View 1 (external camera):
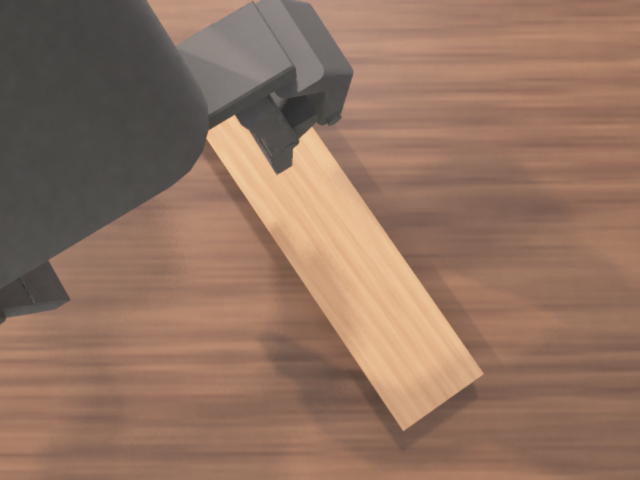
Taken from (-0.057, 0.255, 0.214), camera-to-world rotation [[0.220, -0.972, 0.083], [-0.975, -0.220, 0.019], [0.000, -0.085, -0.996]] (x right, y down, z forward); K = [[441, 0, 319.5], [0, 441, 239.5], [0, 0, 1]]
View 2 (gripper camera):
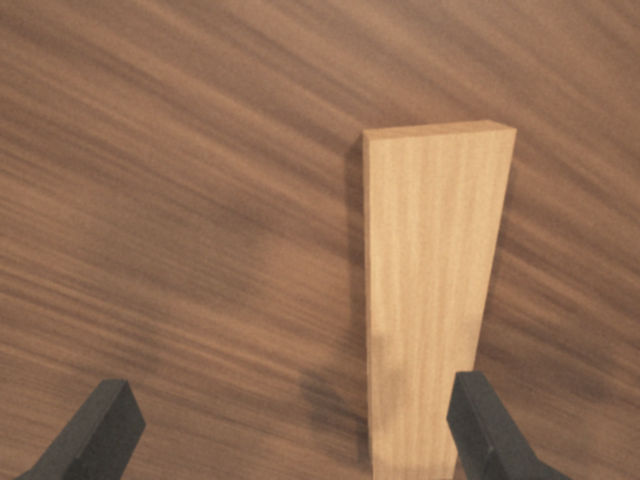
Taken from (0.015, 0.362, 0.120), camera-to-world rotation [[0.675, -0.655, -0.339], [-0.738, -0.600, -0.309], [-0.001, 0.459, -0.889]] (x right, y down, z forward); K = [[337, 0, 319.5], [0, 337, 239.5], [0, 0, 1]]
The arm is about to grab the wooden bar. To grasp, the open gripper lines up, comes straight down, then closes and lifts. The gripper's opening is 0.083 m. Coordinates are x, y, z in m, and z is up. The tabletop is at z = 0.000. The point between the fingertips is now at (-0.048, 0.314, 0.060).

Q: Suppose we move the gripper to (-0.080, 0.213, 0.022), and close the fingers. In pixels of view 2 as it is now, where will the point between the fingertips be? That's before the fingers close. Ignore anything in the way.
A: (412, 456)

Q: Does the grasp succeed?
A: No.
